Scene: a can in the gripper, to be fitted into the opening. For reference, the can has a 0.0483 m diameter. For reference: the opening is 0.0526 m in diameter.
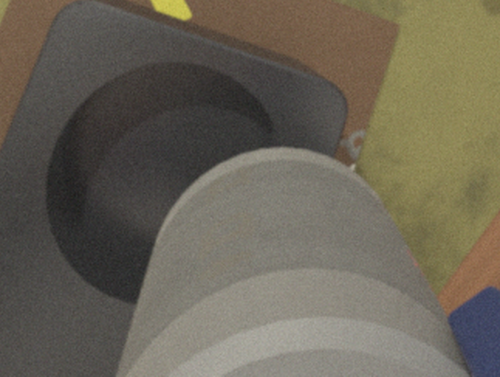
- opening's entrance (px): (169, 181)
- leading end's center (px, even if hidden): (277, 272)
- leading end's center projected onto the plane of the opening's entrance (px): (263, 227)

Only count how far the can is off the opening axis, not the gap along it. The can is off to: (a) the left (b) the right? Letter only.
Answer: b

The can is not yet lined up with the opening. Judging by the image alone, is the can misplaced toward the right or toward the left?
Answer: Toward the right

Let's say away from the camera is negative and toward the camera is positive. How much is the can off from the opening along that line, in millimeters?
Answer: -14.2 mm

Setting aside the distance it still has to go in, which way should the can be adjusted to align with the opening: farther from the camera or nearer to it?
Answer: Nearer

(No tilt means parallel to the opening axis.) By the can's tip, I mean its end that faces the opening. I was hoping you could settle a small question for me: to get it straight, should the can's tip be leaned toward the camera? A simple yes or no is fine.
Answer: No

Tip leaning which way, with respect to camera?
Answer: Toward the camera.
